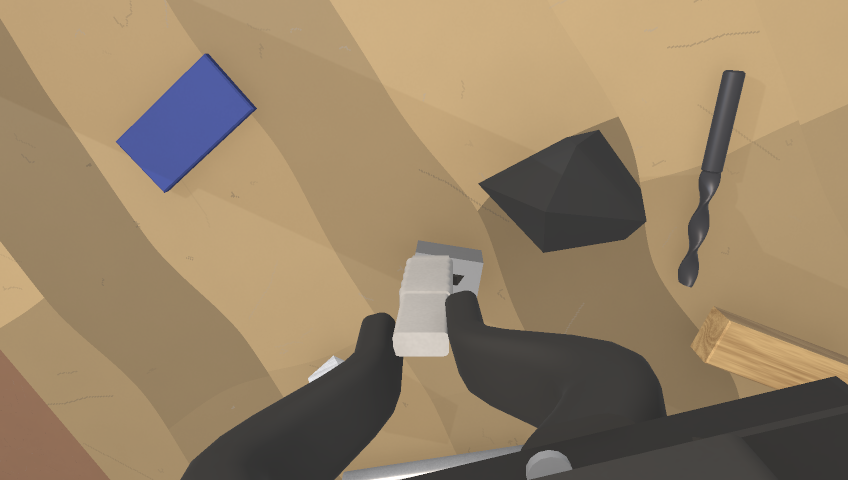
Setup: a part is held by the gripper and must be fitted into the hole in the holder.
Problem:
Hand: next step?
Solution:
Roll the part 10° clockwise, as seen from its tail end. Move the part 5 mm to the right and 13 mm further from the camera. Then guide it straight in.
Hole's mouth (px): (445, 278)
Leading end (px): (430, 260)
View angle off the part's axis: 18°
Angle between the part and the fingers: 3°
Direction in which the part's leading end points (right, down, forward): [0.05, -0.28, 0.96]
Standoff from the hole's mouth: 21 mm
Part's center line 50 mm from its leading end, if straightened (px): (422, 330)
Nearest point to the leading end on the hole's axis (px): (445, 301)
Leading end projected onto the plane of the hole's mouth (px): (433, 241)
